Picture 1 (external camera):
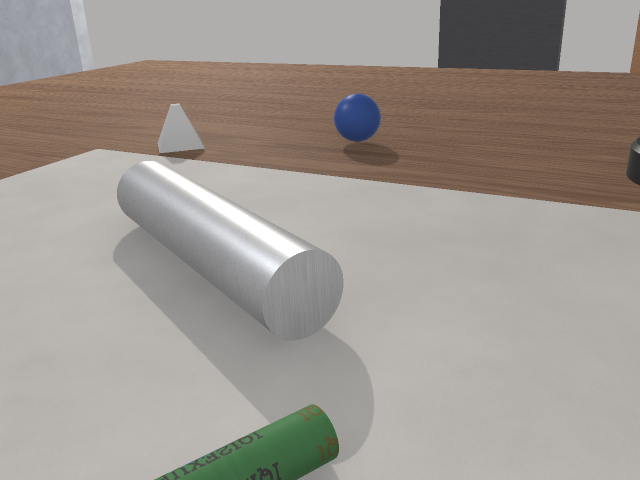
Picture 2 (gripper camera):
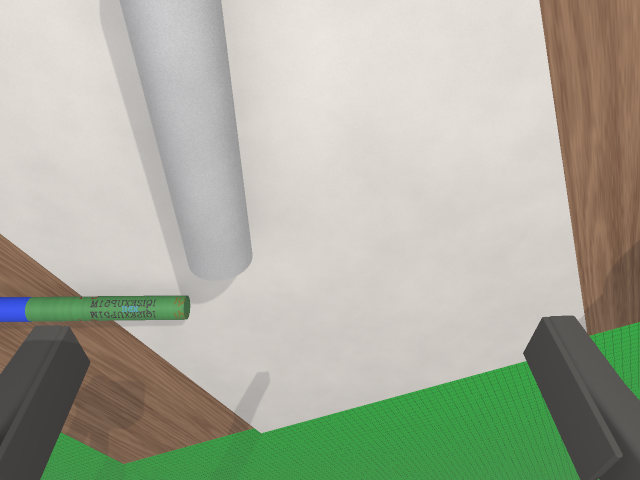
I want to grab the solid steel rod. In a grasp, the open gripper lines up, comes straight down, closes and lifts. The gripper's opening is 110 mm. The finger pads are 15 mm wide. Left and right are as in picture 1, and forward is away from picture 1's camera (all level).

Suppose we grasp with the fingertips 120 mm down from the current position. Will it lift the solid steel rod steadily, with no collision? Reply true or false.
false
